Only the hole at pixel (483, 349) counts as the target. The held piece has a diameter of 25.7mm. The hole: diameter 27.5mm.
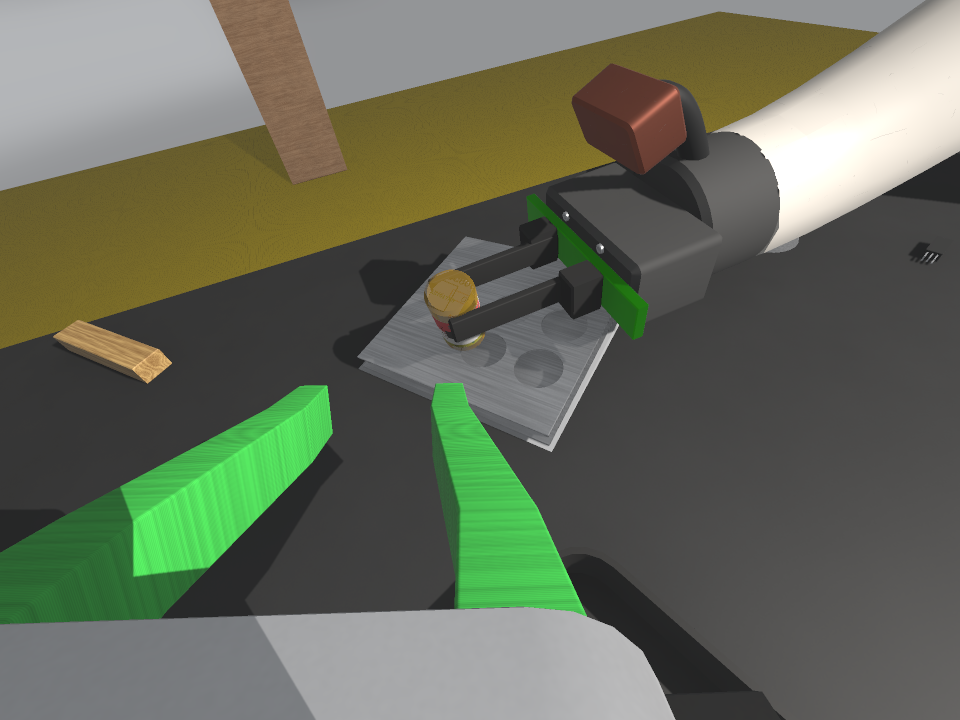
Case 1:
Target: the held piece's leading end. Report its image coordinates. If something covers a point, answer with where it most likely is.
(464, 331)
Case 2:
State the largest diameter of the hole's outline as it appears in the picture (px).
46
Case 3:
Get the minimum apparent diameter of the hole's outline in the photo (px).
34
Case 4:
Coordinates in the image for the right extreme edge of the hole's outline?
(505, 343)
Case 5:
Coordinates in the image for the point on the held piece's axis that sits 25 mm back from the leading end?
(457, 314)
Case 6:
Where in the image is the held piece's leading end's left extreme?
(447, 336)
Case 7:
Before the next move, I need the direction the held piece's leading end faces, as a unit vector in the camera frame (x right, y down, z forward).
[0.11, 0.32, 0.94]
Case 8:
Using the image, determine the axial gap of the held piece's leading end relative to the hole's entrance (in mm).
5.9
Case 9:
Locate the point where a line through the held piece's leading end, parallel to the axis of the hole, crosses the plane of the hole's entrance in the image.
(466, 338)
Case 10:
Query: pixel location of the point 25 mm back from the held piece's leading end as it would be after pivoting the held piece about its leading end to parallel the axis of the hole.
(456, 301)
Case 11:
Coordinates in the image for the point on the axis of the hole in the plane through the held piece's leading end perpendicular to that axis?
(481, 342)
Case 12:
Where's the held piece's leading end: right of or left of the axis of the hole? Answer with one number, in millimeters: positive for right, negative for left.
-8.3
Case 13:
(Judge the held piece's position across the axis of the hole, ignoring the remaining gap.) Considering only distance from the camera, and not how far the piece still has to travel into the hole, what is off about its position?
It is too far from the camera
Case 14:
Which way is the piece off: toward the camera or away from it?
Away from the camera, 11.7 mm.
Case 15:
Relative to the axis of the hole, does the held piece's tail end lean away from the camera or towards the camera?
Towards
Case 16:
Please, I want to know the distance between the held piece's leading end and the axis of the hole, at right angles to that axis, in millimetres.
14.4
